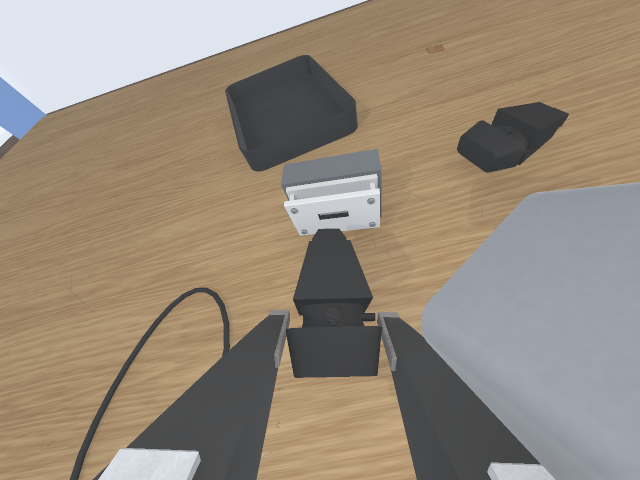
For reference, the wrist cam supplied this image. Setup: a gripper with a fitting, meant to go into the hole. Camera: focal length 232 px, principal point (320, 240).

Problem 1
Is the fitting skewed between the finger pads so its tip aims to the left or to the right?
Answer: Left
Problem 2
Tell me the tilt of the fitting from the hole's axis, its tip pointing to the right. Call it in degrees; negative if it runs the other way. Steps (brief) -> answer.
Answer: Tip at (328, 230)
50 mm back along its center line: (332, 313)
If it were straight, that would be at (328, 312)
The difference has a component of 3.8 px to the right
At about 2.01 px/mm, that's 3.8 / 2.01 = 1.9 mm
Its back end leans asin(1.9 / 50) = 2° that way, so its tip points to the left
=> -2
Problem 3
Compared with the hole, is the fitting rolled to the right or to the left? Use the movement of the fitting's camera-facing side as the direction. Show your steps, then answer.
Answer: Across its tip, its midline runs from (318, 230) to (338, 230)
Matched to the hole, that would run from (318, 231) to (338, 228)
So it's rolled about 11° to the right
=> Right
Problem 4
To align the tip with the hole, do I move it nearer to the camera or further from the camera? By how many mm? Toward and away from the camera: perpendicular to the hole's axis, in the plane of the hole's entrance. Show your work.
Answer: Tip at (328, 230), hole at (333, 215)
Gap along the axis ≈ 18.4 mm
Pushed straight in, it lands at (328, 207)
Its miss has a component of 8.1 px nearer to the camera
Scale that way ≈ 0.96 px/mm
Offset = 8.1 / 0.96 = 8.4 mm
=> 8.4 mm further
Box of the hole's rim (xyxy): [317, 210, 349, 219]
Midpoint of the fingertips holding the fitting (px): (333, 316)
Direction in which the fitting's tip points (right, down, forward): [-0.02, -0.86, 0.52]
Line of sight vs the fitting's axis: 57 degrees
